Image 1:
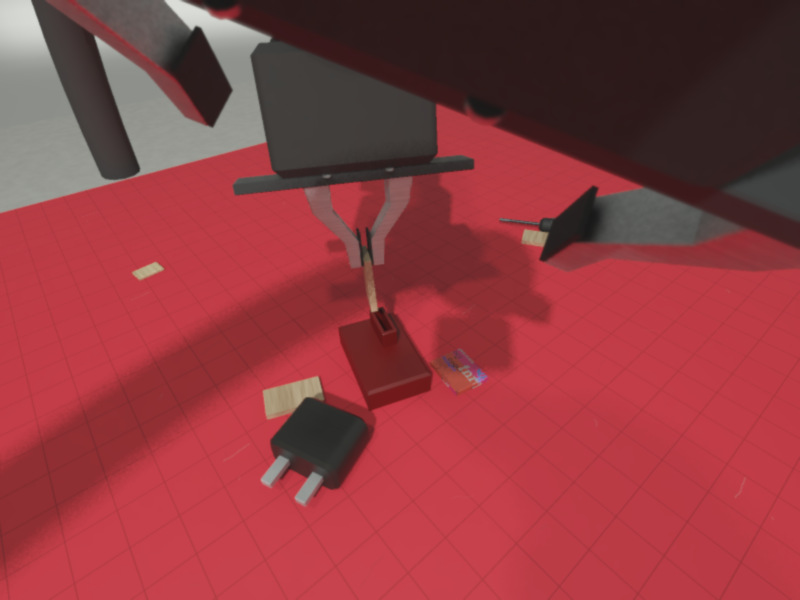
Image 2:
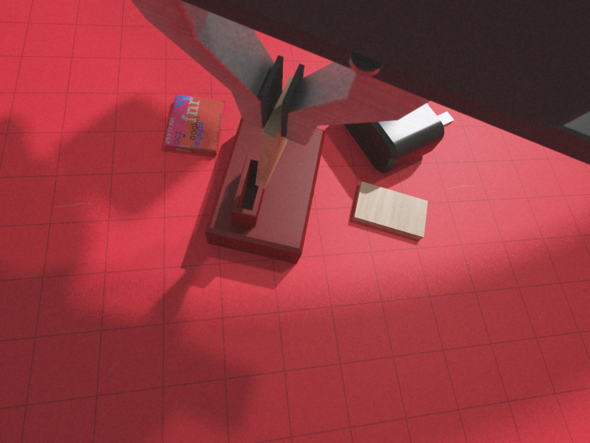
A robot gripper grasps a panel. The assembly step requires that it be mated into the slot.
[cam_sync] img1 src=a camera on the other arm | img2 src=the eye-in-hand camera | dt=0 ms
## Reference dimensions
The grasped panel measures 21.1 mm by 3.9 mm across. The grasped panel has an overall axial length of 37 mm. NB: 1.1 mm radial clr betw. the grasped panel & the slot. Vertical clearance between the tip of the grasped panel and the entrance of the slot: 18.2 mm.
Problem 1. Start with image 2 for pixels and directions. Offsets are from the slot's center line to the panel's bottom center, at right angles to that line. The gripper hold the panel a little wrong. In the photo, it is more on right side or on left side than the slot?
Right side

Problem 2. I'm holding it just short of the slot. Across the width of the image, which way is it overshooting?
To the right.

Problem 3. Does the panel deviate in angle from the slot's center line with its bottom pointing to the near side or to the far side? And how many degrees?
far side, 5 degrees

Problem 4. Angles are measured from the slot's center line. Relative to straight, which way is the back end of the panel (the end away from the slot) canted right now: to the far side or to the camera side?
Camera side

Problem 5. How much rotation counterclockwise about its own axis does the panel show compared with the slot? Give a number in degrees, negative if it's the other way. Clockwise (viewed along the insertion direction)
-10

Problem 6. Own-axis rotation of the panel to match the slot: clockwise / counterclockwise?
counterclockwise
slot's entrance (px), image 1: [382, 319]
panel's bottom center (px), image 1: [372, 302]
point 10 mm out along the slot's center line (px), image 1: [382, 308]
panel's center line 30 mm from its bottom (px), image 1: [366, 262]
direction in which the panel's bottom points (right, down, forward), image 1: [0.08, 0.82, 0.57]
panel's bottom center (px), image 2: [271, 163]
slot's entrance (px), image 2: [251, 184]
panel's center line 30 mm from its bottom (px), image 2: [280, 118]
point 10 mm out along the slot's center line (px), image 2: [252, 172]
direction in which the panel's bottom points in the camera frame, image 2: [-0.15, 0.29, 0.94]
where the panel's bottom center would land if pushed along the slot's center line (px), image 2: [267, 186]
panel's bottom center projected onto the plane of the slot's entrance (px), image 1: [373, 323]
